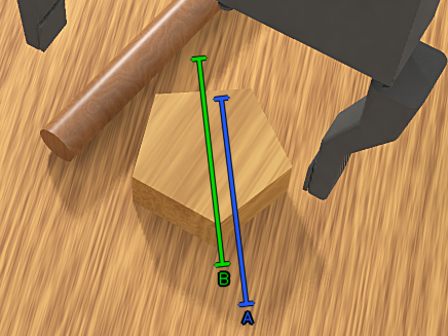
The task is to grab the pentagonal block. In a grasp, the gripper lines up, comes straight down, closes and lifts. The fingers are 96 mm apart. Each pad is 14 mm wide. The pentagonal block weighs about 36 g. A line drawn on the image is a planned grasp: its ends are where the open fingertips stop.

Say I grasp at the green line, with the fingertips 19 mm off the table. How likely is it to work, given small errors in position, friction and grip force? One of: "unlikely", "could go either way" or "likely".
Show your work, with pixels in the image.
Open fingertips: (198, 58) and (222, 264)
Way in: clear.
The fingers overlap it by 3 mm from their tips.
Width at the pads: 61 mm
Once gripped, the pads press on it head-on.
Weight: about 36 g
Center of mass: (208, 161), 2 mm horizontally from the middle of where it's gripped
The pads can hold that.
Answer: likely
